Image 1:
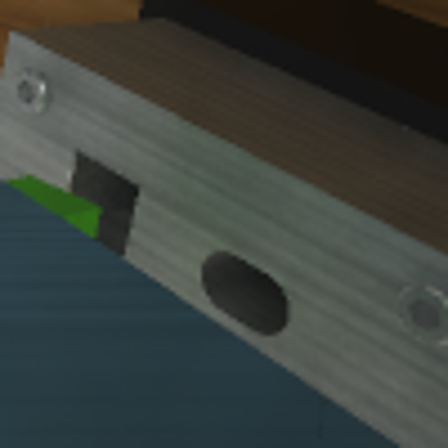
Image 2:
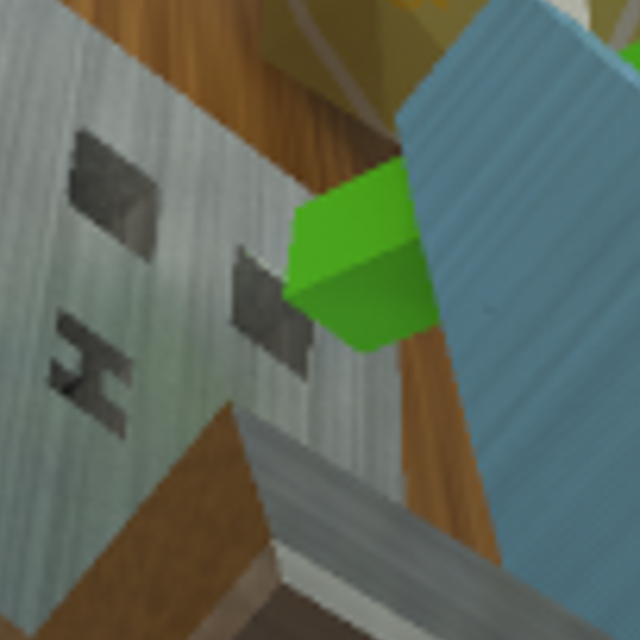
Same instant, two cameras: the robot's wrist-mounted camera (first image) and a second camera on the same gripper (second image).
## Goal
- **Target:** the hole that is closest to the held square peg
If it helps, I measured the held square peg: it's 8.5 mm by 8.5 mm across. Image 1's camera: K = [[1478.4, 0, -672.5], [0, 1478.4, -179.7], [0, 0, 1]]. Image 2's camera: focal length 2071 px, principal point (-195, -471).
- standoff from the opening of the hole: 7 mm
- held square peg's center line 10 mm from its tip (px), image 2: (417, 240)
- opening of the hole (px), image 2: (274, 313)
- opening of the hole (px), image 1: (98, 203)
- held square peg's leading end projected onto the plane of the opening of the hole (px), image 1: (109, 219)
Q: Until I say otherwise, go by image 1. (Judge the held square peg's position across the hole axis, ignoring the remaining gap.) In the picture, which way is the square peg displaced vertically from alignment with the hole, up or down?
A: Down
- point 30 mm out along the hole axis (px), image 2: (546, 127)
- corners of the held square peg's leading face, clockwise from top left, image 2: (292, 208), (369, 265), (360, 356), (281, 298)
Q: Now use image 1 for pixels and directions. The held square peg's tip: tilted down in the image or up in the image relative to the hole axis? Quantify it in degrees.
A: up, 5°
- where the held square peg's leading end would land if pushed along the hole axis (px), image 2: (264, 323)
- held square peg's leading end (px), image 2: (326, 281)
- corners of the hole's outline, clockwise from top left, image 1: (76, 150), (138, 187), (122, 258), (61, 218)
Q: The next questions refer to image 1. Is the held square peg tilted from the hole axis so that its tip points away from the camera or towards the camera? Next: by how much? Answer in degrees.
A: away, 9°
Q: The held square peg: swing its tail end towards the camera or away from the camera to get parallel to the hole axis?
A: away
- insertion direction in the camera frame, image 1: [0.94, -0.02, 0.33]
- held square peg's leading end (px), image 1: (59, 225)
